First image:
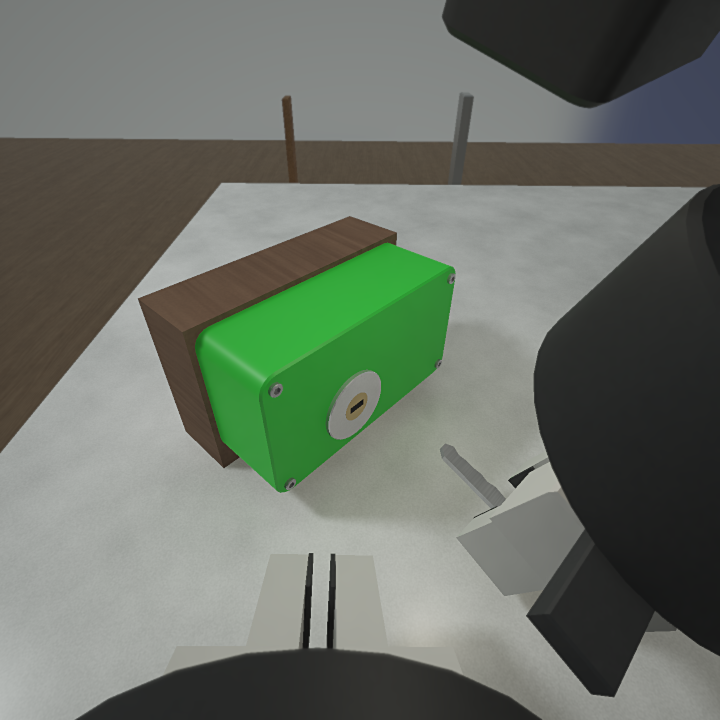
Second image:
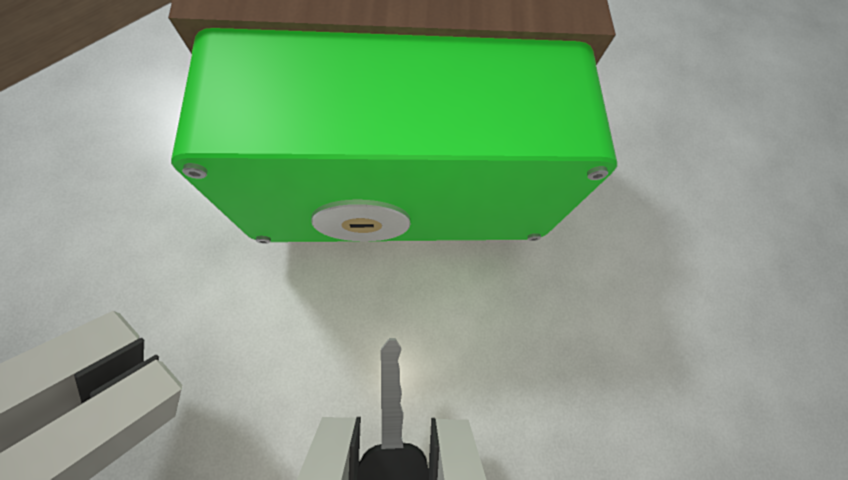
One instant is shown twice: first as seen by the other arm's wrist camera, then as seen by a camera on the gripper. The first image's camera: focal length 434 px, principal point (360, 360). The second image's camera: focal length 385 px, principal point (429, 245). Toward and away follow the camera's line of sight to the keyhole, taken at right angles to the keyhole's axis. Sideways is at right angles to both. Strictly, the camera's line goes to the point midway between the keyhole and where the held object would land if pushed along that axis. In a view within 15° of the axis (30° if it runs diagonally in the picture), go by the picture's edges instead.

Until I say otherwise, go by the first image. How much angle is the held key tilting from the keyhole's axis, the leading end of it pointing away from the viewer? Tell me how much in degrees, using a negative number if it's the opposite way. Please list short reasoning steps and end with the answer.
If it were straight, the held key would be seen about 73° from end-on
It's seen about 90° from end-on
Its rear end leans 90 - 73 = 17° away from the viewer, so its leading end points toward the viewer
Final answer: -17
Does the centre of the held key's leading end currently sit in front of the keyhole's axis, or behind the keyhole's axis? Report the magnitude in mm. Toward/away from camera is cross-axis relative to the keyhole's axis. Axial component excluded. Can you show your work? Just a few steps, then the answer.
The first image: leading end at (442, 446), keyhole at (356, 406)
The second image: leading end at (392, 339), keyhole at (361, 225)
Let g be the gap along the axis, d the offset away from the first image's camera, and s the offset downward in the first image
s ≈ -5.0 mm
In the first image it looks 35.0 mm out along the axis: 0.88 g + 0.48 d + 0.01 s = 35.0
In the second image it looks 9.6 mm across the axis (right is positive): 0.68 d - 0.74 s = 9.6
Solving: g = 35.1 mm, d = 8.7 mm
Final answer: Behind, 8.7 mm
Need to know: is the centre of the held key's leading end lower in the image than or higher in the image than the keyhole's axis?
Higher
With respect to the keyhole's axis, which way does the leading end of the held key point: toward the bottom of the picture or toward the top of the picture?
Up
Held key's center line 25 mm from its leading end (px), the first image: (493, 497)
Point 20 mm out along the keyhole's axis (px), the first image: (395, 432)
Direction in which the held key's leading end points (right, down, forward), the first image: [-0.68, -0.68, 0.26]
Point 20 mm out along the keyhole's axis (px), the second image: (360, 287)
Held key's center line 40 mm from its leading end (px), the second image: (393, 468)
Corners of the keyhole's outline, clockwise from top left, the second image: (349, 224), (373, 223), (374, 227), (350, 227)
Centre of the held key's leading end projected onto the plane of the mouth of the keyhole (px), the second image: (391, 229)
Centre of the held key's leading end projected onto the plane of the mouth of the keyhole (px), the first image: (371, 401)
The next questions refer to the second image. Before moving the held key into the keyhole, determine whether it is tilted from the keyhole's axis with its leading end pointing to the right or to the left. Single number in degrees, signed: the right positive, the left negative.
-1
